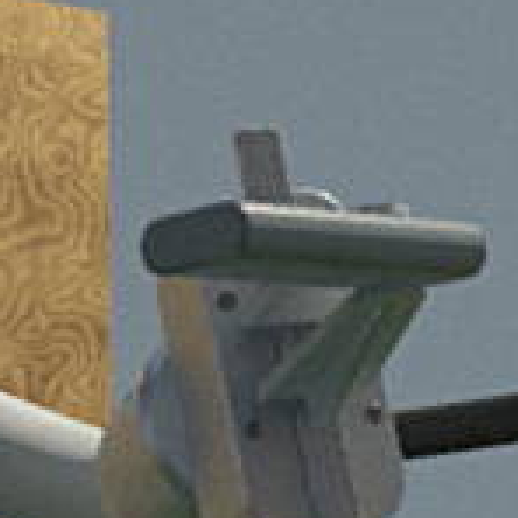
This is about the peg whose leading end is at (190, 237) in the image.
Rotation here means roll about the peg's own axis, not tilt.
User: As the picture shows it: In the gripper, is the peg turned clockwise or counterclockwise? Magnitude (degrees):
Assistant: Clockwise, 10°
